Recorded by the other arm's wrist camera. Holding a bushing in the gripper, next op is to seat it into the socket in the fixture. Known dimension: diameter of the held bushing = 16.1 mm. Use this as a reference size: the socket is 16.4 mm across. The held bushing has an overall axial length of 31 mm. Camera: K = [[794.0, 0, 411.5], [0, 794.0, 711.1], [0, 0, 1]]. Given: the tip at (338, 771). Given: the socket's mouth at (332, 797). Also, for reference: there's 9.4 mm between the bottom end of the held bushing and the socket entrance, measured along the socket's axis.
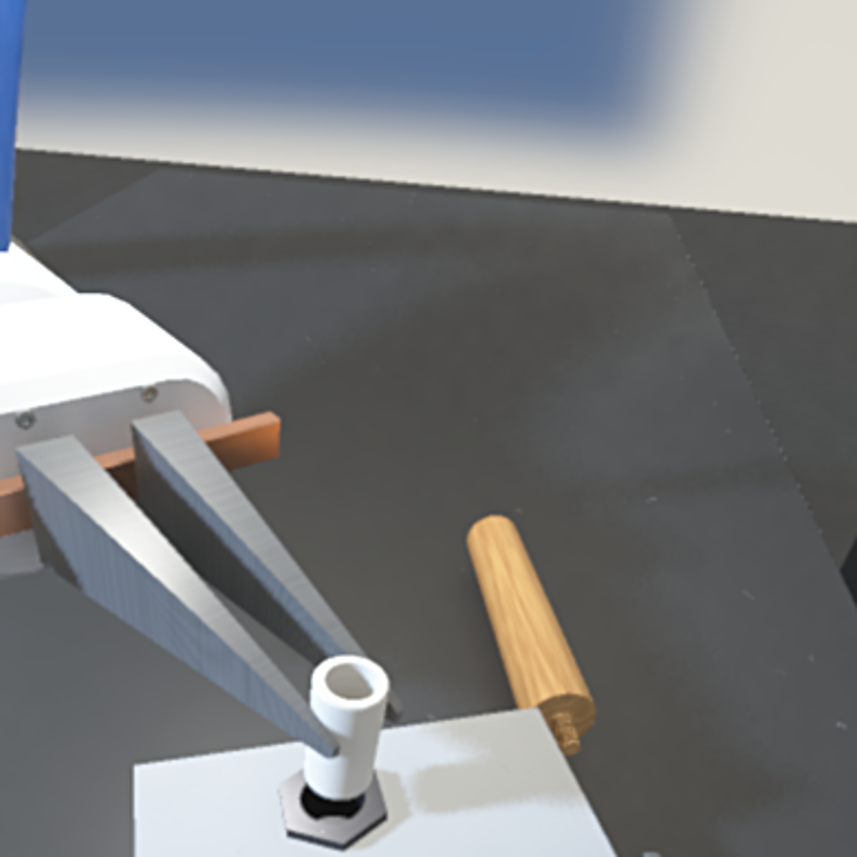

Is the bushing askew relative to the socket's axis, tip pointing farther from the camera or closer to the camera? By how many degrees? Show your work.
If it were straight, the bushing would be seen about 42° from end-on
It's seen about 39° from end-on
Its upper end leans 42 - 39 = 3° closer to the camera, so its tip points farther from the camera
Answer: Farther, 3°
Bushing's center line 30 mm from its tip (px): (351, 683)
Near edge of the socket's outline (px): (332, 823)
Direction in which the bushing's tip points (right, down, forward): [-0.16, 0.68, 0.72]
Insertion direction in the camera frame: [-0.05, 0.72, 0.69]
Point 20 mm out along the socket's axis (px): (330, 741)
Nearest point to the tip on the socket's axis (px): (331, 772)
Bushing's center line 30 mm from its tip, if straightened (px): (337, 678)
